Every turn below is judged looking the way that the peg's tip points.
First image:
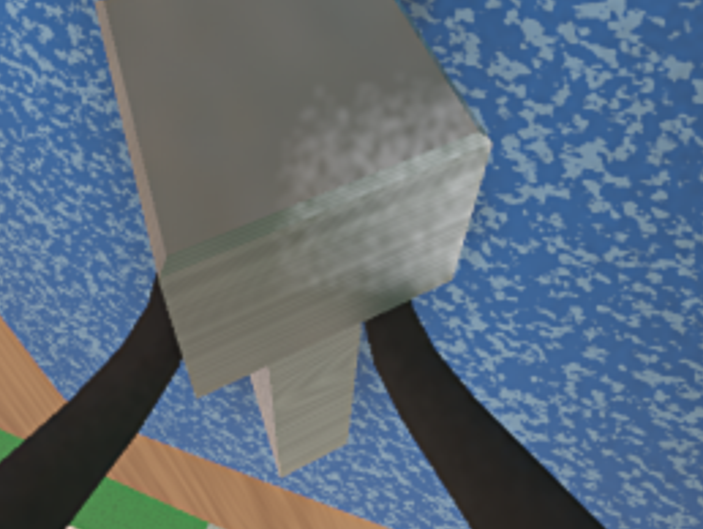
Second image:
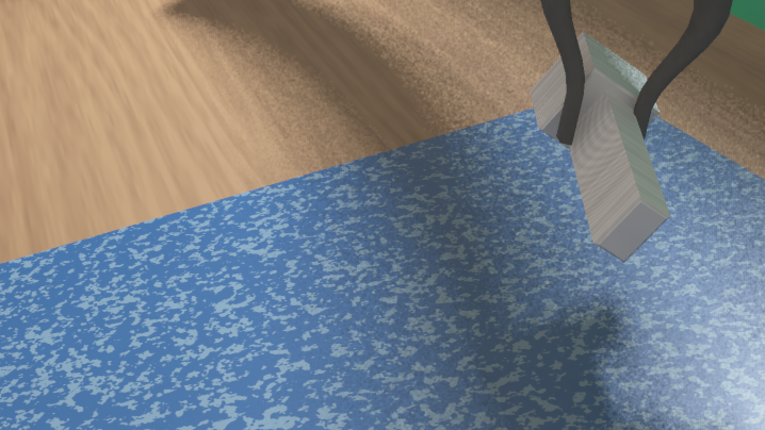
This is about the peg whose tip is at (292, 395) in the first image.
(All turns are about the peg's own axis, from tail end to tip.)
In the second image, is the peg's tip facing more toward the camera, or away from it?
Toward
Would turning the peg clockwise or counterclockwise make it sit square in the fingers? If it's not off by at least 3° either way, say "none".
Clockwise
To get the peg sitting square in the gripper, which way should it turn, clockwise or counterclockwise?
Clockwise
